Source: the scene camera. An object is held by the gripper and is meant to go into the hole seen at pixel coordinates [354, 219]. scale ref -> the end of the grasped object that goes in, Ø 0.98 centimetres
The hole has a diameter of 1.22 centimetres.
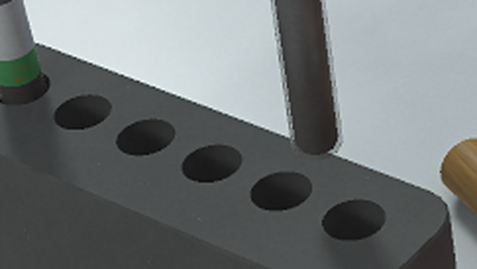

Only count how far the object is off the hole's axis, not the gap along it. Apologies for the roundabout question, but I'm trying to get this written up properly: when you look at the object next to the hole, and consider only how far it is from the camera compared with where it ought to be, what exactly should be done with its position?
Move it closer to the camera
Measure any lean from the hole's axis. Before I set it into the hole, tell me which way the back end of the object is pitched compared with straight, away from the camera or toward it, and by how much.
Toward the camera by 3°
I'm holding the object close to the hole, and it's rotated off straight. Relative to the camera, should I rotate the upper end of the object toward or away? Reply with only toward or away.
away
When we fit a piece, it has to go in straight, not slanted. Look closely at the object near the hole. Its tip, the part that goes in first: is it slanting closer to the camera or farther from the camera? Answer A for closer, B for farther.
B
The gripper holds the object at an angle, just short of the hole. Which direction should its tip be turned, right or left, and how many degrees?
Right, 2 degrees
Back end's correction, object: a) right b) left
b
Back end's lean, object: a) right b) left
a
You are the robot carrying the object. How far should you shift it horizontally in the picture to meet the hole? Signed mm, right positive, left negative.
+4.5 mm
